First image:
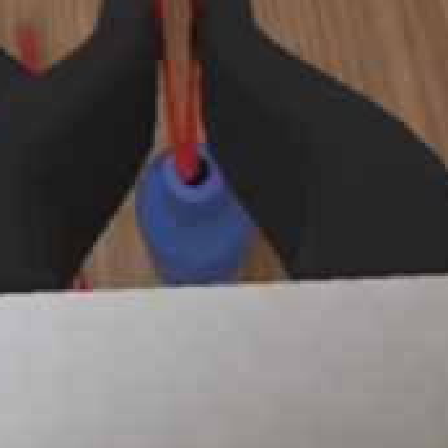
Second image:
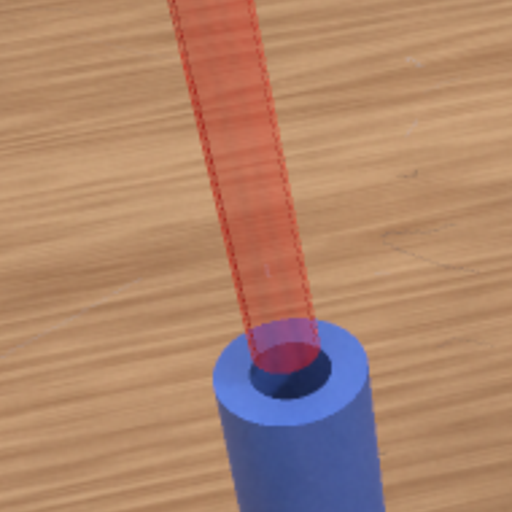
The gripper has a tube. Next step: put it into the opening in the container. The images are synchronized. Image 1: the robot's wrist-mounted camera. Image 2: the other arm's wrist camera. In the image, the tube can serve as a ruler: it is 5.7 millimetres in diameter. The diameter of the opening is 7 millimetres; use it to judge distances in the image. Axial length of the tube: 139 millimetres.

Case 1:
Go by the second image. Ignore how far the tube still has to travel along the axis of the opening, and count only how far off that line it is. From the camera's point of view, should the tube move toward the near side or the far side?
Toward the far side.
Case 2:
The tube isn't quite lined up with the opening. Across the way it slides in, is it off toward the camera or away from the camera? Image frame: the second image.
toward
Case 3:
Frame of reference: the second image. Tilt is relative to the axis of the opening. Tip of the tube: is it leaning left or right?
Right.
